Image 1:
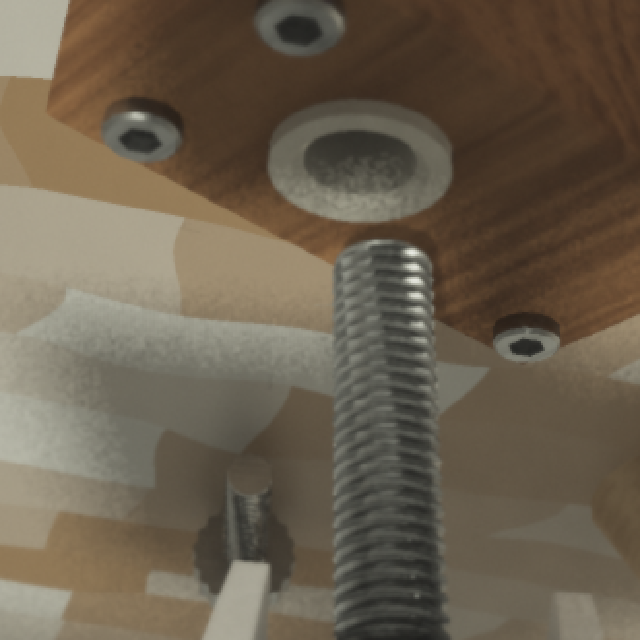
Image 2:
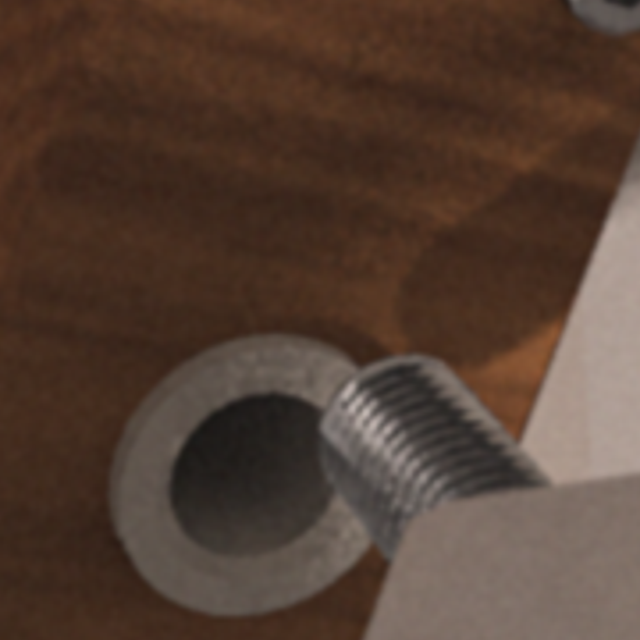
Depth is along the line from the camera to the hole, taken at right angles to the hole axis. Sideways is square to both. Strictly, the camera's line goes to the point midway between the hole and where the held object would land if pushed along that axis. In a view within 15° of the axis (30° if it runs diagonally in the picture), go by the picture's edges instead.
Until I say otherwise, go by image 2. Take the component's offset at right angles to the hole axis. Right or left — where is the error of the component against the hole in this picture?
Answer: Right
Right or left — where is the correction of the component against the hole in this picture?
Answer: Left
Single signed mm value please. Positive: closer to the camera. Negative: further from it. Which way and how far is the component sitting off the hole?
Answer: 1
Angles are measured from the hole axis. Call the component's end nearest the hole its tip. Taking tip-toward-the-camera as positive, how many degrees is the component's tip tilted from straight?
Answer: -3 degrees
